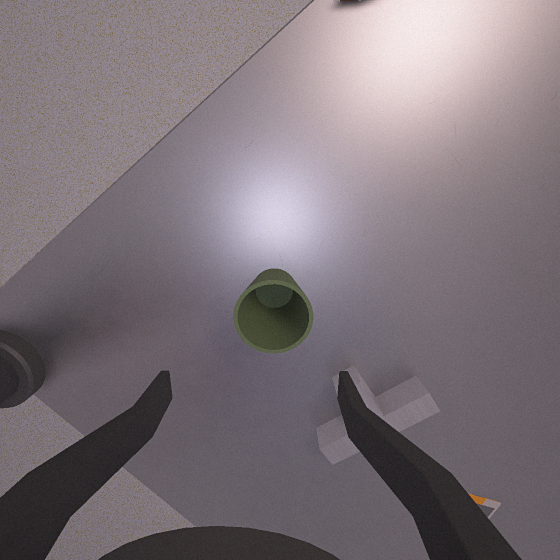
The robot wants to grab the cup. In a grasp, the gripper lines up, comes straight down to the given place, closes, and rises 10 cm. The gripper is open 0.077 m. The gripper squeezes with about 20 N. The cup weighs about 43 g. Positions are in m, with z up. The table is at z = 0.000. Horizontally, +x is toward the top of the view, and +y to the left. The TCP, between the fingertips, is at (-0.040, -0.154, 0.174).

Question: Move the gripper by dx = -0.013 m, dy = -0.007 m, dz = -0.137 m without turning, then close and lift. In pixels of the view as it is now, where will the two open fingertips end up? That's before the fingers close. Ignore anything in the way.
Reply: (232, 301) and (315, 302)

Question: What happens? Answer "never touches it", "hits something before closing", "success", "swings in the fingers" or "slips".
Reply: success

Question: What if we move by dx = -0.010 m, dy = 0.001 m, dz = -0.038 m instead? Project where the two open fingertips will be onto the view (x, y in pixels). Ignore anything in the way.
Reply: (194, 358) and (323, 358)

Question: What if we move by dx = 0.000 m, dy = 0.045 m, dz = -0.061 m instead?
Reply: (136, 325) and (252, 326)
